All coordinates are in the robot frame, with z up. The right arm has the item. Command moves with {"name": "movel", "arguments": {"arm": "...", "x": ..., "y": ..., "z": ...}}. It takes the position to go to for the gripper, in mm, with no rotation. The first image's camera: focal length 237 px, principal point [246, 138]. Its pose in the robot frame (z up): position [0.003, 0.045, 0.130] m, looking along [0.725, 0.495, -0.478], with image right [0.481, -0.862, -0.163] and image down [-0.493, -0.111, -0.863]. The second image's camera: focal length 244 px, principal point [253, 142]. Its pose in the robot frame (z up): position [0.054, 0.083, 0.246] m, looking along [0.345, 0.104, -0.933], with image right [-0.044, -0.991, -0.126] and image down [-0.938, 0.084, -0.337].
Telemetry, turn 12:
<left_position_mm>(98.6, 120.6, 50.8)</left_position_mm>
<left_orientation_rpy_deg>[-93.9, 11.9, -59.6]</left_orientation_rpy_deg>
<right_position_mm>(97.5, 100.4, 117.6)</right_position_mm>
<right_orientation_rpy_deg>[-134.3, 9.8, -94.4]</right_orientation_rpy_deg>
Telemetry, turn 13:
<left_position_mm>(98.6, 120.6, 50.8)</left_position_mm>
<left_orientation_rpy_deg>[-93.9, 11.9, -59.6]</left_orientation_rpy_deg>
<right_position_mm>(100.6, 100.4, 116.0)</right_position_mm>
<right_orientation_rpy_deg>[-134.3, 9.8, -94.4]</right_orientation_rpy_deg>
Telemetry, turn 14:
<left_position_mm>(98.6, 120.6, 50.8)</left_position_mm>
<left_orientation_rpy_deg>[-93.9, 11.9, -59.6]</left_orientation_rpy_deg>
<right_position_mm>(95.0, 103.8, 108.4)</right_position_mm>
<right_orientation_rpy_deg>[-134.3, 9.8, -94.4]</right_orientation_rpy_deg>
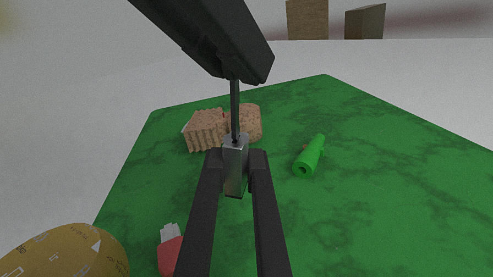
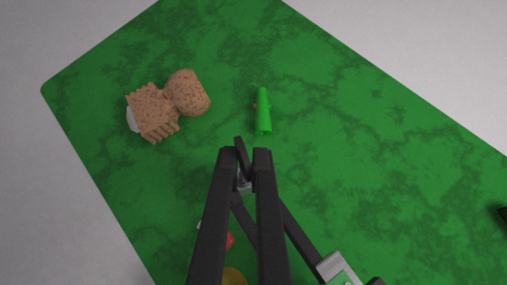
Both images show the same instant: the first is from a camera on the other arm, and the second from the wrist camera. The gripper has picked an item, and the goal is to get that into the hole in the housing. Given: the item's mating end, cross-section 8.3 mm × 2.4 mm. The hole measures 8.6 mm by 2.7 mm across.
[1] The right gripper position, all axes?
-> (95.0, 103.8, 108.4)

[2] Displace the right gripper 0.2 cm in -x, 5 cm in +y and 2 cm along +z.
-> {"name": "movel", "arguments": {"arm": "right", "x": 93.0, "y": 153.8, "z": 128.4}}

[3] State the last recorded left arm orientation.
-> [-93.9, 11.9, -59.6]
